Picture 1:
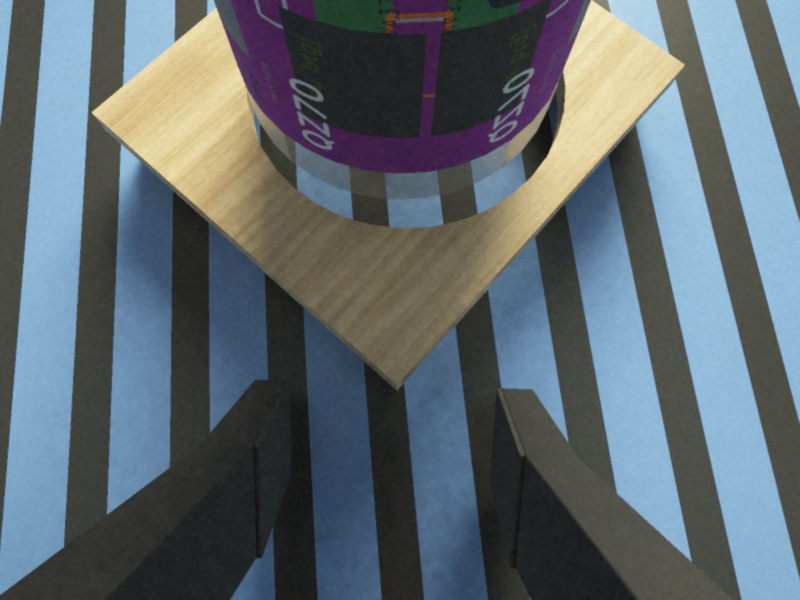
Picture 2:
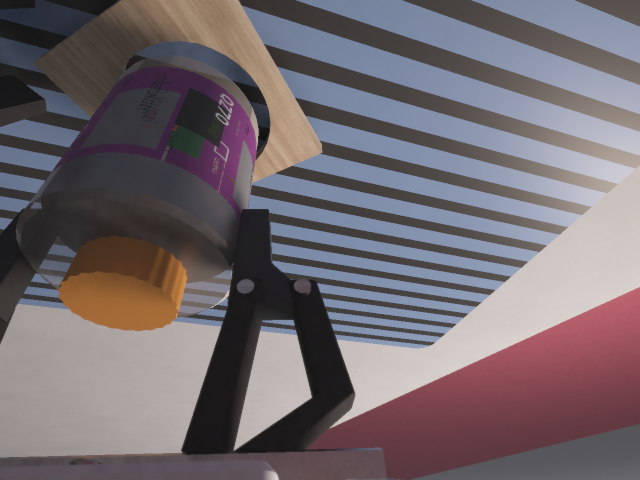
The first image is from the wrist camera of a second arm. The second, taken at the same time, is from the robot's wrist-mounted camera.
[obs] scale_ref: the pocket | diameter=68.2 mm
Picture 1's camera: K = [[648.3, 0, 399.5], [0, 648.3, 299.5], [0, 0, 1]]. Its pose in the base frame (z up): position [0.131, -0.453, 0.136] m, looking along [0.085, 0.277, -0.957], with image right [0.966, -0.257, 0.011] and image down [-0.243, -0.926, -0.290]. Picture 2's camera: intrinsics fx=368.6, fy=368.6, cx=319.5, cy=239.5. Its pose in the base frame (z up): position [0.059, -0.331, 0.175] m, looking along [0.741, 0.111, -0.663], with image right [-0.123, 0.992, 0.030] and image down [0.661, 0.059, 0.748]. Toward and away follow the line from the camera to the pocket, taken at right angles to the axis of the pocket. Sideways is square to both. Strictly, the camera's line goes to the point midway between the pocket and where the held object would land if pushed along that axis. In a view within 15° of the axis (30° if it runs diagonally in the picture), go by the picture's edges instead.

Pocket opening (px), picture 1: [406, 81]
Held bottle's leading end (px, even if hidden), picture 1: [400, 64]
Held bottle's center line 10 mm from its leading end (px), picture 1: [400, 30]
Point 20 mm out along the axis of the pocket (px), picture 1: [408, 14]
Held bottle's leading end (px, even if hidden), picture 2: [189, 124]
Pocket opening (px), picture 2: [196, 119]
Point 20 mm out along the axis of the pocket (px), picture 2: [187, 143]
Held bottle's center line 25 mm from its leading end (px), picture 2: [176, 158]
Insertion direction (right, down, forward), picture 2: [-0.03, -0.75, 0.66]
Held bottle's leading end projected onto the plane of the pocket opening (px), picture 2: [192, 115]
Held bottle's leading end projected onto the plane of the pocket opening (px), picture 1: [400, 88]

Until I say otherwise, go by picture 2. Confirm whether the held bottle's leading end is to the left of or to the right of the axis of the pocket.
Left

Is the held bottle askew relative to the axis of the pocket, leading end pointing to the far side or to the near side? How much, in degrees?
0°

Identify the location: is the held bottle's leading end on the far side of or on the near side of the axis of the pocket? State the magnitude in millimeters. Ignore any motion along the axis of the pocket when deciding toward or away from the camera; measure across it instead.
1.1 mm to the near side
